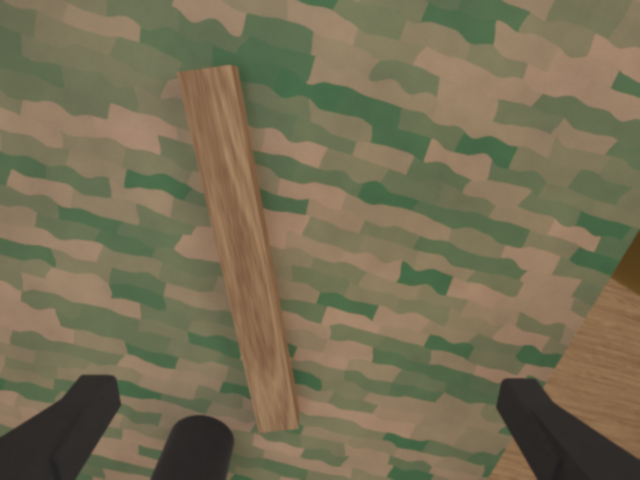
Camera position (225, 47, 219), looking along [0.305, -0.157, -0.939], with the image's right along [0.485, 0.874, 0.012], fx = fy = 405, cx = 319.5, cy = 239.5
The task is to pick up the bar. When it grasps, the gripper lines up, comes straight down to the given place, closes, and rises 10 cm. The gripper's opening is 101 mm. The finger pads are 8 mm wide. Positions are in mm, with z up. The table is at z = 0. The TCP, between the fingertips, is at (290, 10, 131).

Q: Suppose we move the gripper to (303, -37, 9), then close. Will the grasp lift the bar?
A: Yes

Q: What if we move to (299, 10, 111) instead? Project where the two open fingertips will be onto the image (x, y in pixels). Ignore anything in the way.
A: (167, 368) and (482, 371)

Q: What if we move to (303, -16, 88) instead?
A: (138, 363) and (400, 366)

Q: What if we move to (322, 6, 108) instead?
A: (200, 415) and (492, 417)

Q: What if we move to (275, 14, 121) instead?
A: (114, 322) and (480, 325)

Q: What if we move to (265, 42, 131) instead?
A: (164, 259) and (590, 265)

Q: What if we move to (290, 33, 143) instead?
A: (176, 386) and (612, 389)

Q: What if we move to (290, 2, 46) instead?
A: (190, 270) and (406, 273)
